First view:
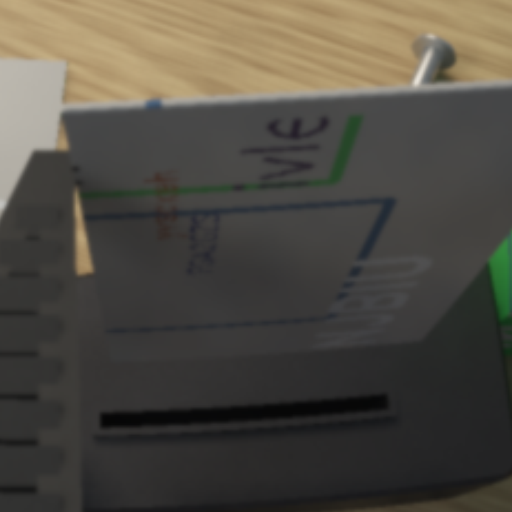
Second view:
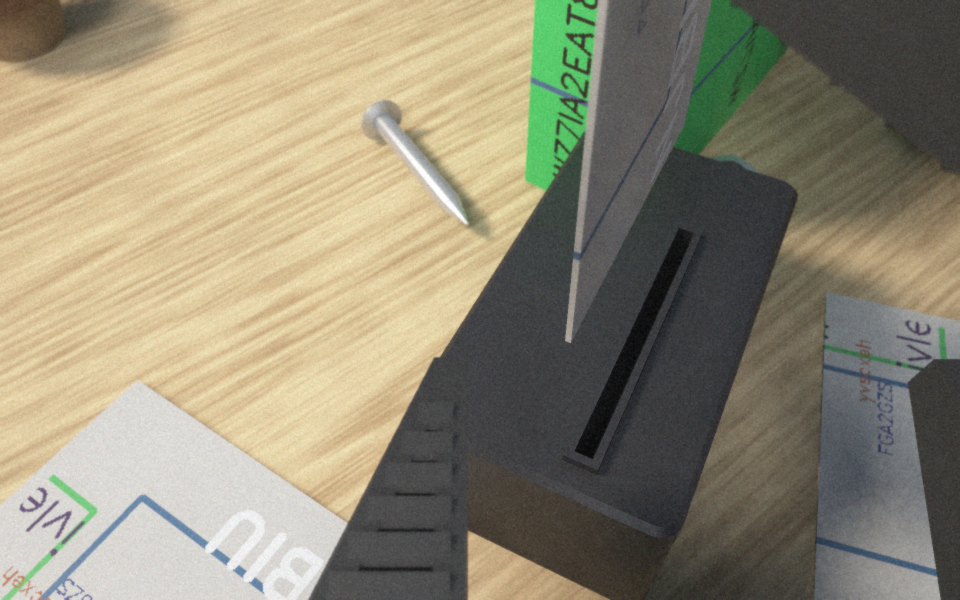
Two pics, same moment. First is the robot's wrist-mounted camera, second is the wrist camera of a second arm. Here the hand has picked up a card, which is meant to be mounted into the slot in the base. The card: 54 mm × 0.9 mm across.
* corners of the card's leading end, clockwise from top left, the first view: (119, 357), (412, 337), (413, 342), (119, 362)
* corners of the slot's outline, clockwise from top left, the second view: (678, 227), (694, 232), (592, 459), (574, 451)
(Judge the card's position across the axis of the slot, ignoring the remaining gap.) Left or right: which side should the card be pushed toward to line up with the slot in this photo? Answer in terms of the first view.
left
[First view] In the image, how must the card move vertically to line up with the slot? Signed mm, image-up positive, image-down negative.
-6.4 mm
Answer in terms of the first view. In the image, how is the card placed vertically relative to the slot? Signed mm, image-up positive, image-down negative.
+6.4 mm
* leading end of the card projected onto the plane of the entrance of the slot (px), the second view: (612, 309)
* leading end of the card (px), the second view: (631, 221)
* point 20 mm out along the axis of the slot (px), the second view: (660, 259)
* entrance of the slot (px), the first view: (246, 413)
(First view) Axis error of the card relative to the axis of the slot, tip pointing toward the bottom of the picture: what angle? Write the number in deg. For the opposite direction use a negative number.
2
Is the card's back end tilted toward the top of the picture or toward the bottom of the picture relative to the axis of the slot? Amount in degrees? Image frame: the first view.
2° up
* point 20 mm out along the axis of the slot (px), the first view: (255, 393)
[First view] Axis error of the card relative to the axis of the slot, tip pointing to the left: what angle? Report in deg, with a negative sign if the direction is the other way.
0
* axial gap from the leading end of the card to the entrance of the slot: 23.7 mm
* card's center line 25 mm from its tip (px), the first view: (286, 306)
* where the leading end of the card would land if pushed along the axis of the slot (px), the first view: (256, 380)
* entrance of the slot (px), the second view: (640, 330)
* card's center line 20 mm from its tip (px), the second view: (648, 124)
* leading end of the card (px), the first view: (268, 351)
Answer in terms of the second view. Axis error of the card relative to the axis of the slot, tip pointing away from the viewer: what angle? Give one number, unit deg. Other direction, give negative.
0
